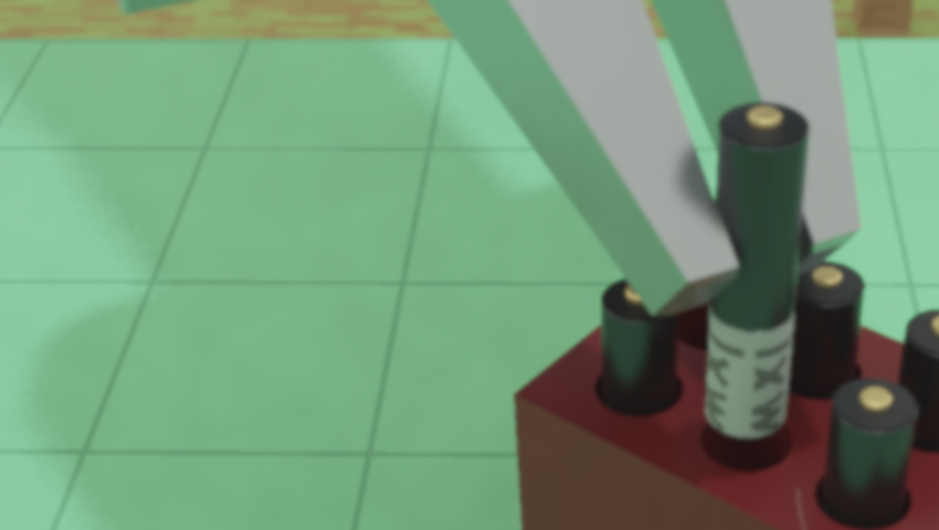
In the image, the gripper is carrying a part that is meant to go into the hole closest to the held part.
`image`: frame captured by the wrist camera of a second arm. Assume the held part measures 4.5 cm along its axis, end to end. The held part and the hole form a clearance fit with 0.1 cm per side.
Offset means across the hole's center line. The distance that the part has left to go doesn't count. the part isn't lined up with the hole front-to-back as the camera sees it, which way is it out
forward, toward the camera
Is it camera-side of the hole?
Yes.
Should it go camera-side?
No.
